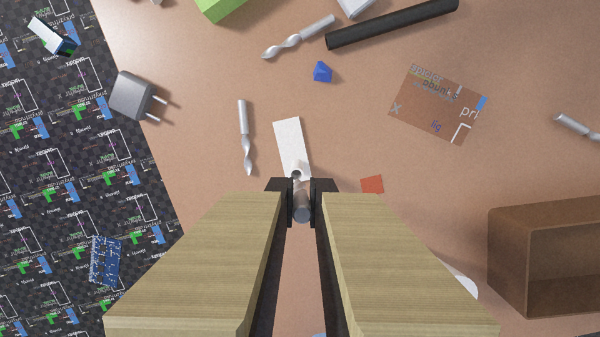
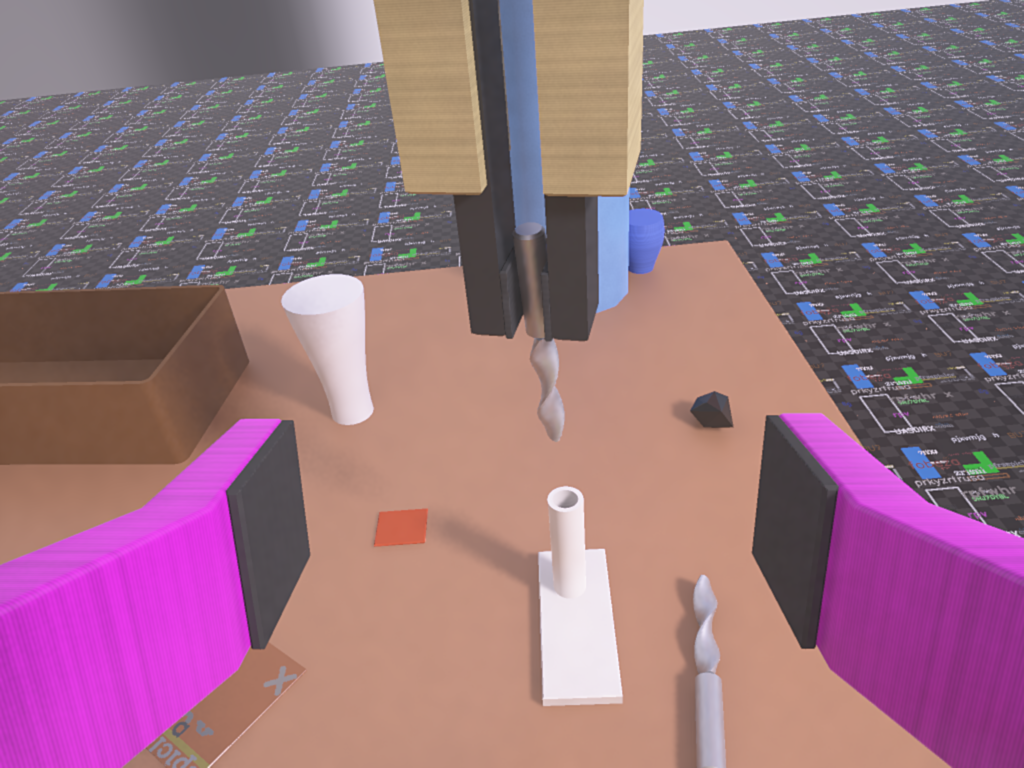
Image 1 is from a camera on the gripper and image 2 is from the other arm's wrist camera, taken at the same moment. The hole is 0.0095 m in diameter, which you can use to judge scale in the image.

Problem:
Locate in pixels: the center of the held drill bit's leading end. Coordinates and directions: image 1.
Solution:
(299, 184)
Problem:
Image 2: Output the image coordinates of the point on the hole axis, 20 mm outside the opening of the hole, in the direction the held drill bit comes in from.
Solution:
(563, 458)
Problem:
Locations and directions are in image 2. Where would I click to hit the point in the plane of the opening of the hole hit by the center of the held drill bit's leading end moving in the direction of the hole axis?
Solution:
(556, 497)
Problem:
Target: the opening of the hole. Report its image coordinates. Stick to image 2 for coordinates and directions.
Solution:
(565, 499)
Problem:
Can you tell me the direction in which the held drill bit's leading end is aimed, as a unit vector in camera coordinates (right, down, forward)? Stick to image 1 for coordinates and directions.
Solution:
[-0.01, -0.14, 0.99]
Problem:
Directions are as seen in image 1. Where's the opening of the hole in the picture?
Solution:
(296, 174)
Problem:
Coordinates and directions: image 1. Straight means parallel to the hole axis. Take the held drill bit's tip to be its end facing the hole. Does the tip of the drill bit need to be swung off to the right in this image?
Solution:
Yes.
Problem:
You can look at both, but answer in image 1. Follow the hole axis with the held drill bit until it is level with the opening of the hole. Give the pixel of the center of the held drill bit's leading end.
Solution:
(299, 175)
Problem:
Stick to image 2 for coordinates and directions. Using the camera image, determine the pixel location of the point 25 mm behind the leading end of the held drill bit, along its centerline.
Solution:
(546, 377)
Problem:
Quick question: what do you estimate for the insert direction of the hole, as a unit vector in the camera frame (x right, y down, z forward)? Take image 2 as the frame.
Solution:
[0.08, 0.80, 0.59]
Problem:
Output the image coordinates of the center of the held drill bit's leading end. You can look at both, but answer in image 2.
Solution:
(553, 433)
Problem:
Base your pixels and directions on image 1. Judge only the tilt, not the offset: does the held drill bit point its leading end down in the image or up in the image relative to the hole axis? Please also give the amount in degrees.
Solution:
down, 4°
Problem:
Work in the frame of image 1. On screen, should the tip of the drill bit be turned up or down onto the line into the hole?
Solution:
up
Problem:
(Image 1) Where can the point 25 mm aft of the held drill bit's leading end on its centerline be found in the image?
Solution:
(300, 190)
